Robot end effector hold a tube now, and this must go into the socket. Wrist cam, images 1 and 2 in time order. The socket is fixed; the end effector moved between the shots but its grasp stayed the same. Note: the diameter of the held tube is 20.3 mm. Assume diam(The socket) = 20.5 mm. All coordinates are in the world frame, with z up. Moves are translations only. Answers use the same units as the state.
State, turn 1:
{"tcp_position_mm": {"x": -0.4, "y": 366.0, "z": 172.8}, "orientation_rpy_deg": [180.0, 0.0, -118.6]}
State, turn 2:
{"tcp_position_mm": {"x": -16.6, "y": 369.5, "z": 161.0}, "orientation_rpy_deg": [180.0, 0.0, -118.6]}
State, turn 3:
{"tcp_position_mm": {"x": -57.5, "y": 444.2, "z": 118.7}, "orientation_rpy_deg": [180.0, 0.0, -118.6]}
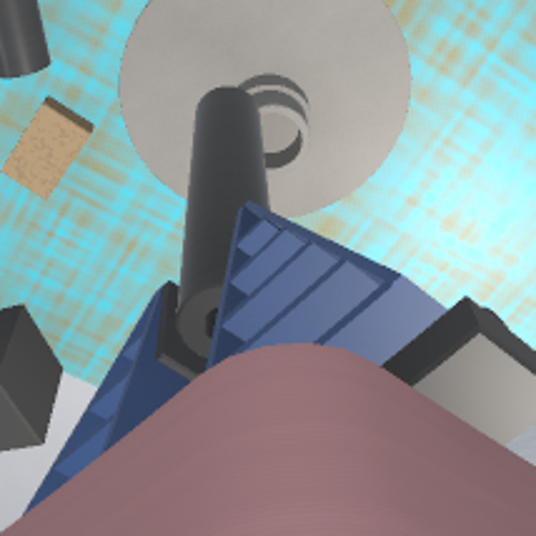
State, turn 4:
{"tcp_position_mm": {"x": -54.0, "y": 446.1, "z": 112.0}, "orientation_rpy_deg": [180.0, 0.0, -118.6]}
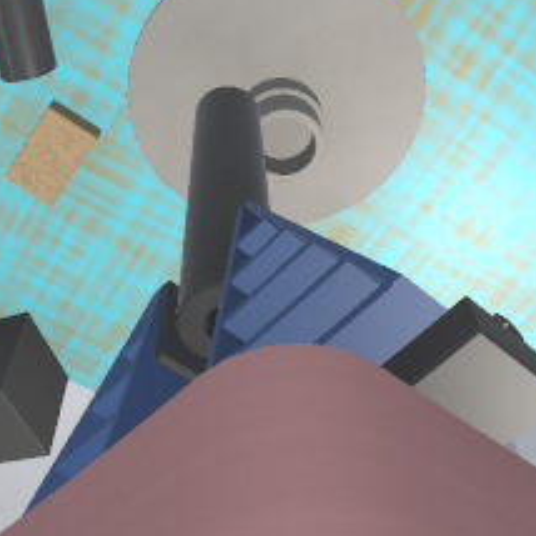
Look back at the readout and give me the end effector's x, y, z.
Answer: {"x": -54.0, "y": 446.1, "z": 112.0}

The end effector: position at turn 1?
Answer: {"x": -0.4, "y": 366.0, "z": 172.8}
